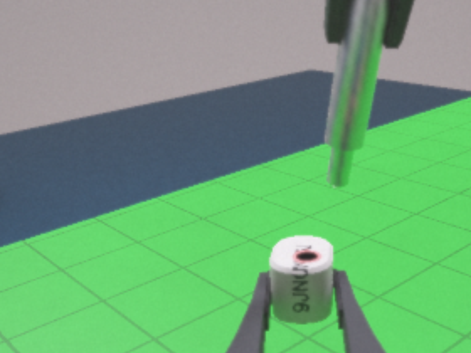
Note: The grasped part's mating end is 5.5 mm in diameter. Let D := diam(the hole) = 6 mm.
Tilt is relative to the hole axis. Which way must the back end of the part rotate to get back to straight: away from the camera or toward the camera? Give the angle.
Away from the camera, 9°
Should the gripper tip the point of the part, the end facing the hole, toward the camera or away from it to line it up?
Toward the camera
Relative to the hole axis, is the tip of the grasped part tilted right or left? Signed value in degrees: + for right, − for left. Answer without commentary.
-8
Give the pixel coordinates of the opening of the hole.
(307, 256)
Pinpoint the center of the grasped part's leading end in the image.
(336, 184)
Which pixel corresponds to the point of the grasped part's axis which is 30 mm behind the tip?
(358, 58)
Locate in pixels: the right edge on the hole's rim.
(318, 256)
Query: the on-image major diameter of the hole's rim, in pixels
23 px
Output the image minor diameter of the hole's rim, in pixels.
10 px
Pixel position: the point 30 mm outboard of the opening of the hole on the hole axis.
(304, 142)
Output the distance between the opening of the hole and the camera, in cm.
15.3 cm
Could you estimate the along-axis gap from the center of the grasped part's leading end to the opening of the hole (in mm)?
19.4 mm
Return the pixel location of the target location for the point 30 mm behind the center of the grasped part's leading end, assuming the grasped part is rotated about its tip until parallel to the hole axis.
(337, 53)
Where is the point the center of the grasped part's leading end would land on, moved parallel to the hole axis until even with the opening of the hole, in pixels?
(336, 255)
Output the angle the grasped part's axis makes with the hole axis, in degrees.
12°
